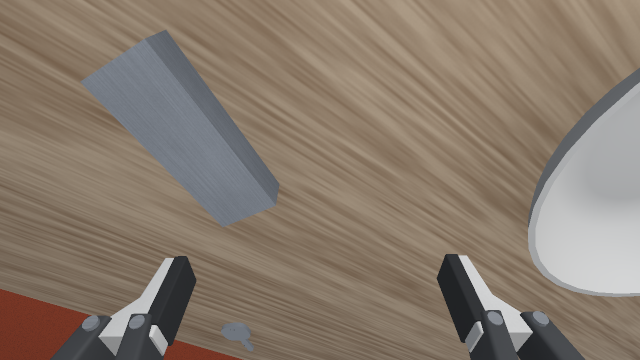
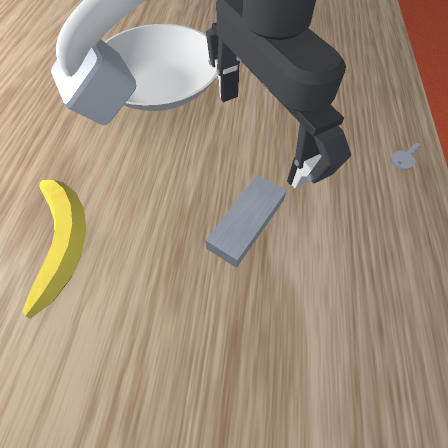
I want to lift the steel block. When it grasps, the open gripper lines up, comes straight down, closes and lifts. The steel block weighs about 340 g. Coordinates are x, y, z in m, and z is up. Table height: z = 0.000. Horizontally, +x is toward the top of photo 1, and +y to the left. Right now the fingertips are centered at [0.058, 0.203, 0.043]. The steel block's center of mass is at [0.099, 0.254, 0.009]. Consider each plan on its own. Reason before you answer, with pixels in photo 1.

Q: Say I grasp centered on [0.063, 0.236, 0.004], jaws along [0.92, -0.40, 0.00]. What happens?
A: Open fingertips: [229, 260] and [286, 111]
Their height above the table: 0.004 m
Way in: clear.
The fingers overlap it by 0.013 m from their tips.
They meet a corner or a slope.
That's too steep for friction to hold.
Answer: It slips out as the fingers close.

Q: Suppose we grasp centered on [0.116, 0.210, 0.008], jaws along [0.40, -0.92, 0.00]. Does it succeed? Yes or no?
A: Open fingertips: [191, 149] and [426, 49]
Their height above the table: 0.008 m
Way in: a finger hits the steel block at [171, 146].
Answer: No

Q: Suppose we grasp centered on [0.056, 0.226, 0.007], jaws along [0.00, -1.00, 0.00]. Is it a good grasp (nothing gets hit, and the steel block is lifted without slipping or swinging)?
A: Open fingertips: [172, 213] and [373, 212]
Their height above the table: 0.007 m
Way in: clear.
The fingers overlap it by 0.010 m from their tips.
They meet a corner or a slope.
That's too steep for friction to hold.
Answer: No

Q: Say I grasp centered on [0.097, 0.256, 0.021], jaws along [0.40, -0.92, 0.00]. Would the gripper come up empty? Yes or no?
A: Open fingertips: [88, 201] and [301, 113]
Their height above the table: 0.021 m
Way in: clear.
Between the pads: nothing. They close 0.004 m short of it.
Answer: Yes
